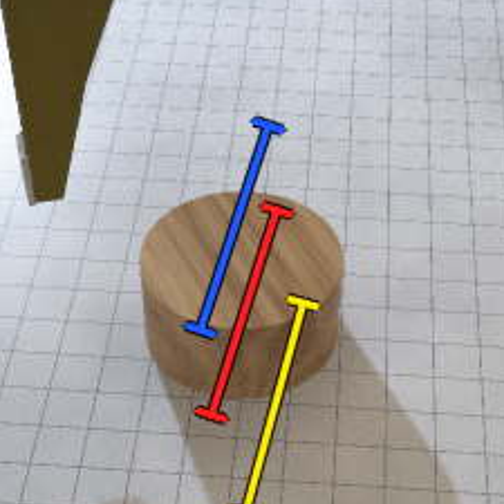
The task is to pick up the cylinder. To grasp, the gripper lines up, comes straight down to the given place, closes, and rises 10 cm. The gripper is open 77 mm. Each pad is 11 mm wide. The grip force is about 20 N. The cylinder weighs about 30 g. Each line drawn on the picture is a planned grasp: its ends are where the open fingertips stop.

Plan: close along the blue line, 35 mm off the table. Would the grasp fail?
Yes.
